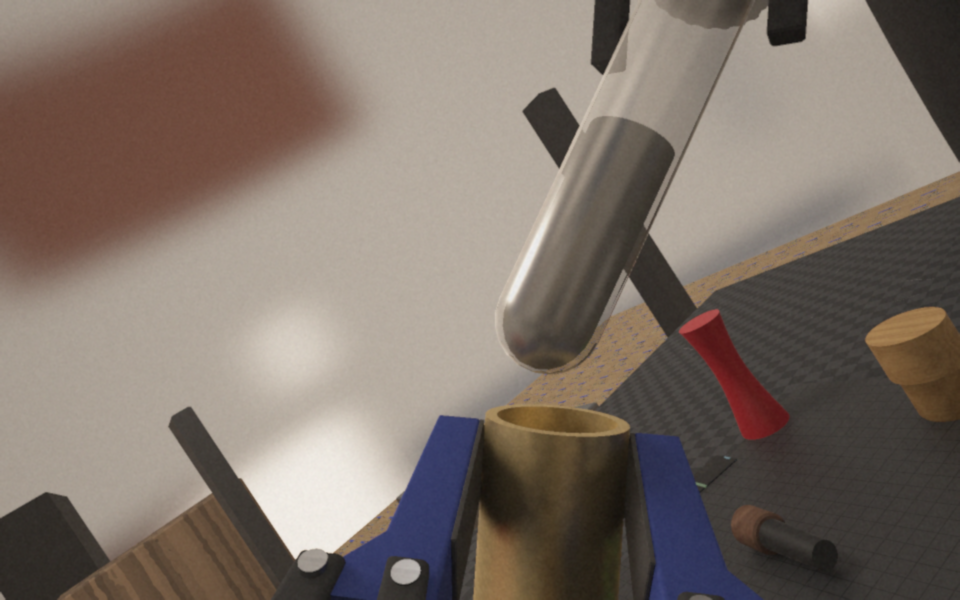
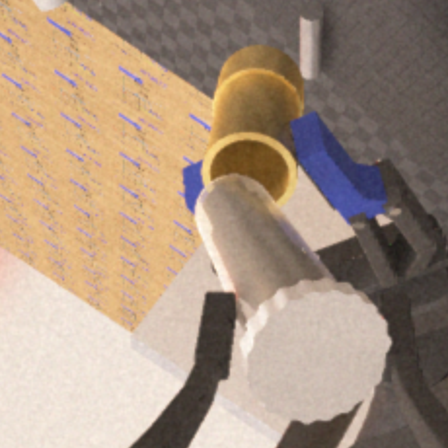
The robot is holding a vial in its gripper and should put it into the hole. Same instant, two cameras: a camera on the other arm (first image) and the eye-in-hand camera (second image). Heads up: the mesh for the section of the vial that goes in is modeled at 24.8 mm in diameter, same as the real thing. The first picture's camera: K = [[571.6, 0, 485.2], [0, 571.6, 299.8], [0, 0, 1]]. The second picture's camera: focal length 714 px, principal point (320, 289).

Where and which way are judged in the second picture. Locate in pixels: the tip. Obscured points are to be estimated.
(228, 202)
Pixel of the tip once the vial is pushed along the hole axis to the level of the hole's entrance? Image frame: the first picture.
(523, 415)
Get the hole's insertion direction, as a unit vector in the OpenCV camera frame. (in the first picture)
[-0.06, 1.00, 0.01]
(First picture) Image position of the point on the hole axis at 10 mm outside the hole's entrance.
(559, 374)
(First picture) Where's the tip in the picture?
(526, 368)
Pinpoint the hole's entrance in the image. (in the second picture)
(249, 175)
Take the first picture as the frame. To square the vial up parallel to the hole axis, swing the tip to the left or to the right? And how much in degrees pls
right, 21°
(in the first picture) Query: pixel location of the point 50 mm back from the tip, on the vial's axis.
(616, 172)
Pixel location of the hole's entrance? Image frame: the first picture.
(556, 418)
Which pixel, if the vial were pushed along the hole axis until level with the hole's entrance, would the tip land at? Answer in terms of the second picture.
(231, 185)
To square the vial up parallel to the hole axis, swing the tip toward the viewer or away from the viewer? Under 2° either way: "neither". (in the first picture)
away
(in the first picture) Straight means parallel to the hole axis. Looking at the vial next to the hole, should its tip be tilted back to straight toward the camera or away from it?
Its tip should be tilted back away from the camera.
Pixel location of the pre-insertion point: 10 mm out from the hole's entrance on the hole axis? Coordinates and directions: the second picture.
(247, 191)
